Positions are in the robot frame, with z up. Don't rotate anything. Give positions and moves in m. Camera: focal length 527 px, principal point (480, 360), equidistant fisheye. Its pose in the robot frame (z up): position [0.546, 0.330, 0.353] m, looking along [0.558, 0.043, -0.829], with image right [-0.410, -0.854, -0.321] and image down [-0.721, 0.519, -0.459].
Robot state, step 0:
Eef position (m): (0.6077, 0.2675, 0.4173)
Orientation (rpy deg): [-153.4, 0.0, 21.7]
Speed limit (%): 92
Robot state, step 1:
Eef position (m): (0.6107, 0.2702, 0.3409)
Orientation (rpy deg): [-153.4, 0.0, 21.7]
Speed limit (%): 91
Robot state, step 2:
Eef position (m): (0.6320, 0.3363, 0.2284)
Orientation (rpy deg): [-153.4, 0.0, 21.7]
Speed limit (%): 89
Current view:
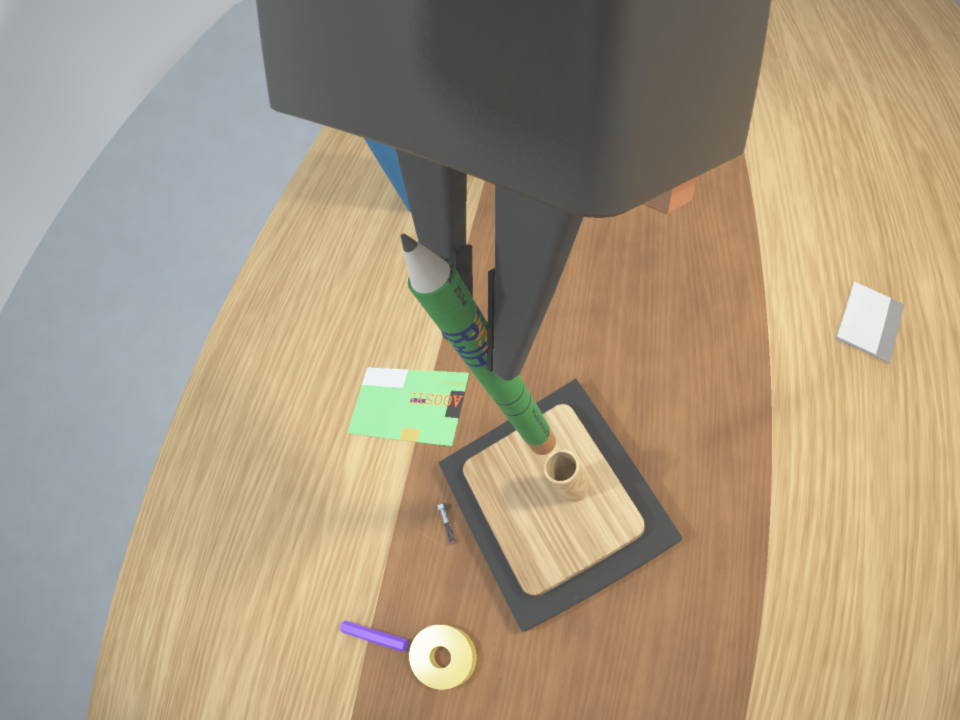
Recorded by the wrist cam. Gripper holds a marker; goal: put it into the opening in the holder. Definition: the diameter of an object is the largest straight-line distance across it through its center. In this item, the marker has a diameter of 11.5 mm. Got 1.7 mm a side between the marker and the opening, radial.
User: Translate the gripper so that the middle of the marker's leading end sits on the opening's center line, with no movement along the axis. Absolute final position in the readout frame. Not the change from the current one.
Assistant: (0.6323, 0.3354, 0.2284)
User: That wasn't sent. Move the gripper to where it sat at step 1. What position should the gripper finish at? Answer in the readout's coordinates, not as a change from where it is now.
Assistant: (0.6107, 0.2702, 0.3409)
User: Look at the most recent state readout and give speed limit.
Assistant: 89%
